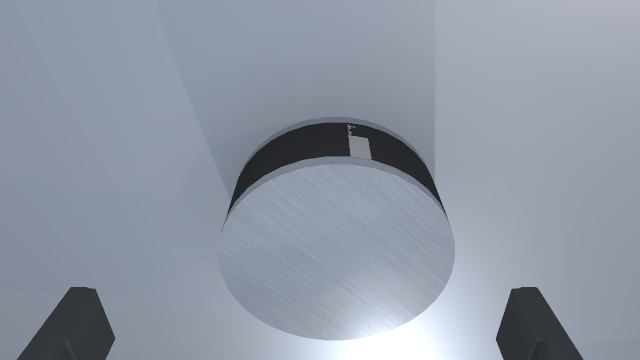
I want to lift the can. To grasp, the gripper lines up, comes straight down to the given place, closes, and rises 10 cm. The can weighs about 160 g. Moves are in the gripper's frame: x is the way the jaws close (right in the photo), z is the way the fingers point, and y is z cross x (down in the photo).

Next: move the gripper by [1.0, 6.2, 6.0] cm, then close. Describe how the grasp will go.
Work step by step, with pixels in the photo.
Open fingertips: [218, 301] and [450, 301]
Their height above the table: 1.2 cm
Way in: clear.
The fingers overlap it by 2.3 cm from their tips.
They meet a corner or a slope.
That's too steep for friction to hold.
Answer: It slips out as the fingers close.
